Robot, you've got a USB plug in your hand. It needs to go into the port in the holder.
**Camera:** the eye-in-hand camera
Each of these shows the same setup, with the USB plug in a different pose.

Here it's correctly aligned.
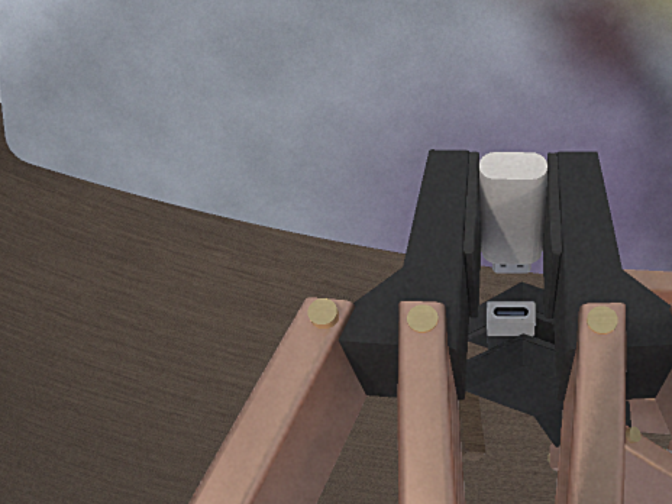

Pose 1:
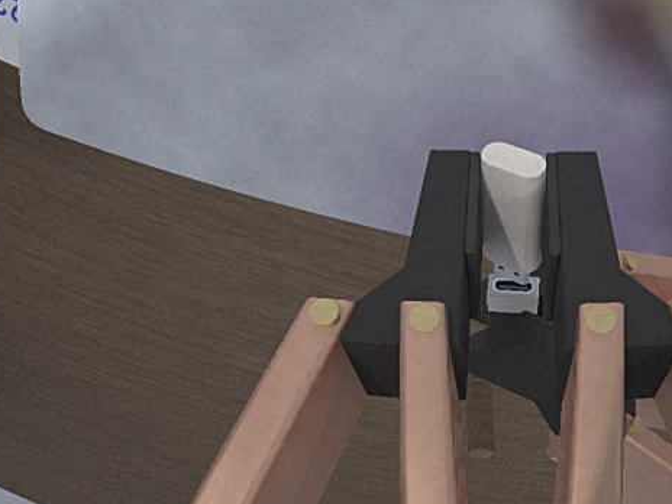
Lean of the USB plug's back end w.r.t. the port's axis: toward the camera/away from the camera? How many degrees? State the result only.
away, 5 degrees

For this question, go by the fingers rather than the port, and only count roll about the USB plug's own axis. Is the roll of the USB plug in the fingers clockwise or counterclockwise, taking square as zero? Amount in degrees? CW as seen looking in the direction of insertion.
clockwise, 27 degrees
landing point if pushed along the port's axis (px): (511, 297)

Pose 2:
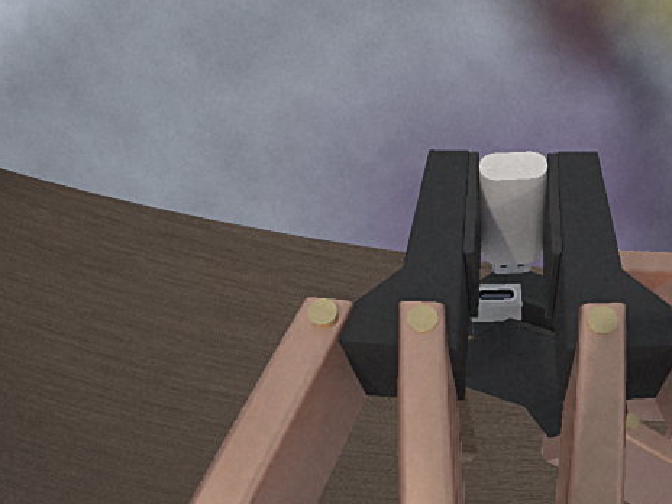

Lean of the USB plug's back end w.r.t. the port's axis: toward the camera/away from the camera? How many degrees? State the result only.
0 degrees

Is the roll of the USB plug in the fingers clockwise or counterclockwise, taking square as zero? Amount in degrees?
counterclockwise, 4 degrees
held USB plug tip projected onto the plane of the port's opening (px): (511, 291)

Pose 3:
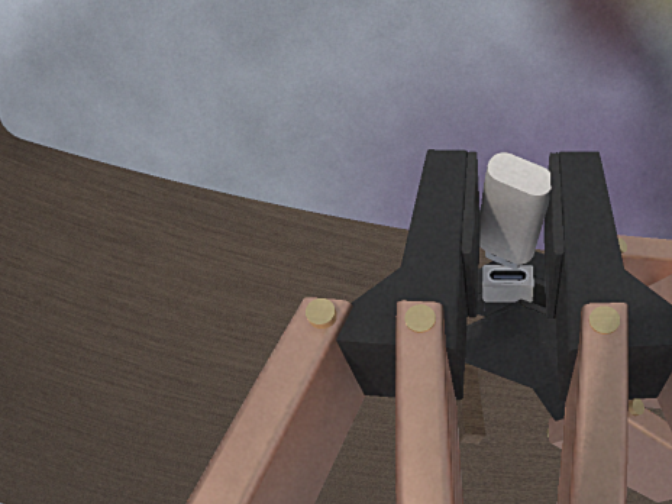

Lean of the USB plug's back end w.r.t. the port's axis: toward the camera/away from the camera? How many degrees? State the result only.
toward, 5 degrees

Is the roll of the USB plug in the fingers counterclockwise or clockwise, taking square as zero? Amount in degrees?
clockwise, 23 degrees
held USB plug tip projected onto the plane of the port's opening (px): (502, 278)

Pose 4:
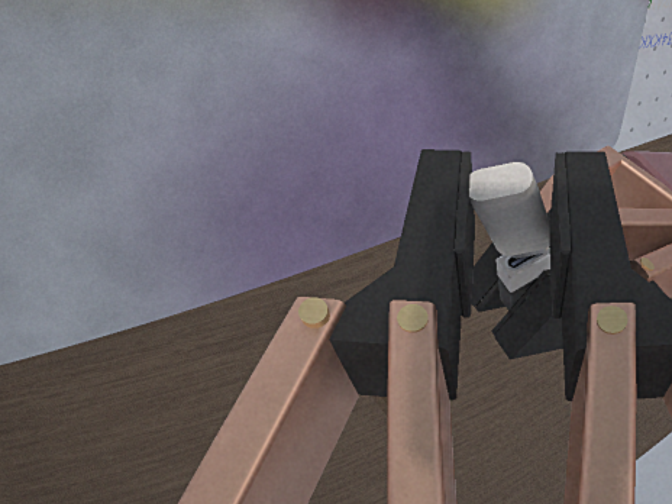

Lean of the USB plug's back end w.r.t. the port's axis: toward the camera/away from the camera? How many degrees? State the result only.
toward, 6 degrees

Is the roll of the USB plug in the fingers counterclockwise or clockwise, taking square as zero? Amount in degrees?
counterclockwise, 8 degrees
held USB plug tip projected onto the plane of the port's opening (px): (529, 252)

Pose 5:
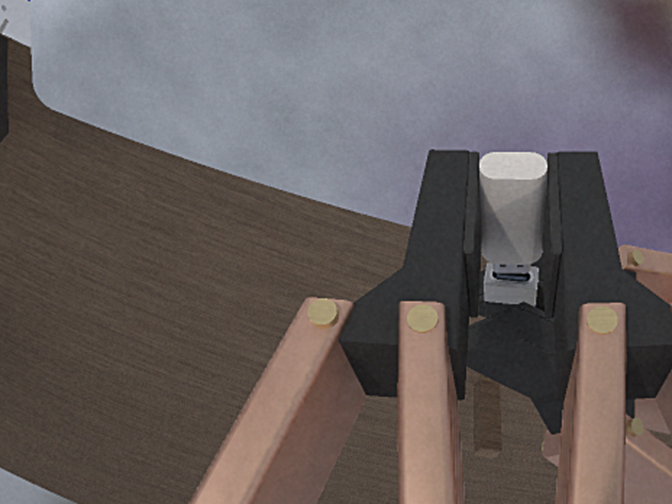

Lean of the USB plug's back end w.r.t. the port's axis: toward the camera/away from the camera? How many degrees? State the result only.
0 degrees

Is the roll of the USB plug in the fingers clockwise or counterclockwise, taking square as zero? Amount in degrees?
0 degrees
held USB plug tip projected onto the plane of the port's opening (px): (511, 275)

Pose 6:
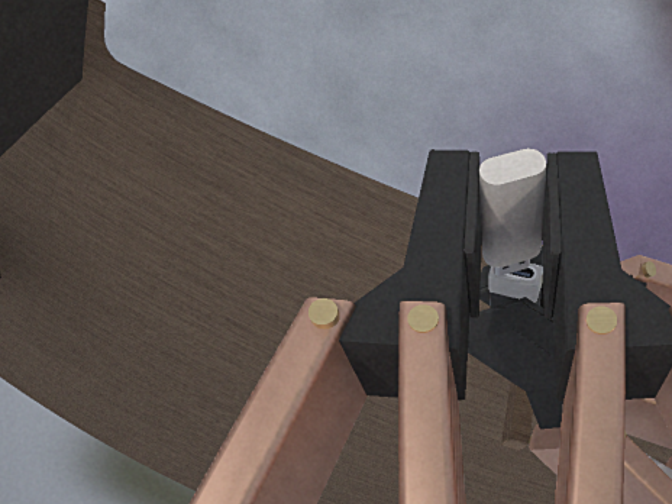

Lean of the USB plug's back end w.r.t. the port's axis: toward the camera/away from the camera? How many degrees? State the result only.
0 degrees

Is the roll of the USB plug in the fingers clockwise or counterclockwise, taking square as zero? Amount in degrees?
counterclockwise, 20 degrees
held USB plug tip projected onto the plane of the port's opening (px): (511, 283)

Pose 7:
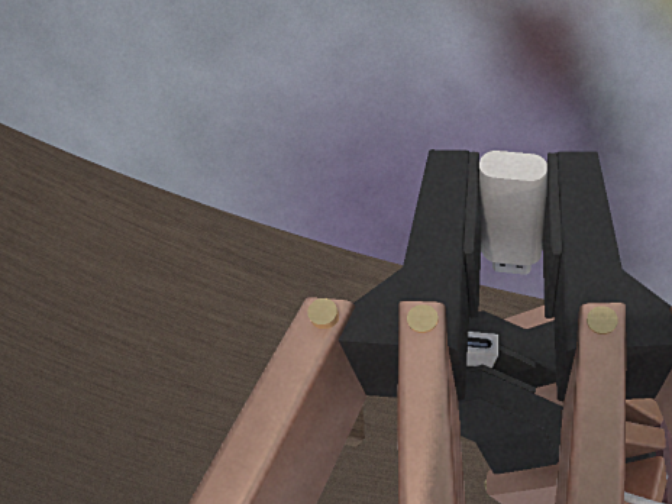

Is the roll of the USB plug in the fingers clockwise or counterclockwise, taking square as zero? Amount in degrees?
clockwise, 6 degrees
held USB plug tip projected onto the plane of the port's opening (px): (493, 314)
